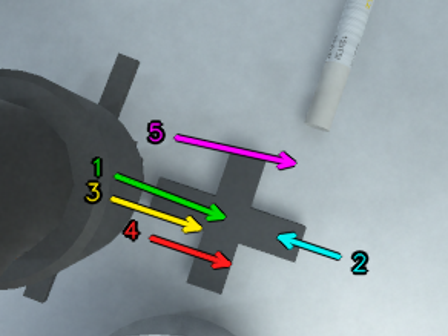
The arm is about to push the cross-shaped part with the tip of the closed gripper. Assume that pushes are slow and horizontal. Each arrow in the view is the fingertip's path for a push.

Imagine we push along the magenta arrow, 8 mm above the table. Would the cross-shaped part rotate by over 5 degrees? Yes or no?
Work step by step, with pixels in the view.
The push goes from [177, 137] to [292, 163].
In the view, it goes mostly right.
The center of mass is at [227, 218].
The push's line passes above the center of mass.
Pushing right, above the center of mass, turns it clockwise.
Answer: Yes
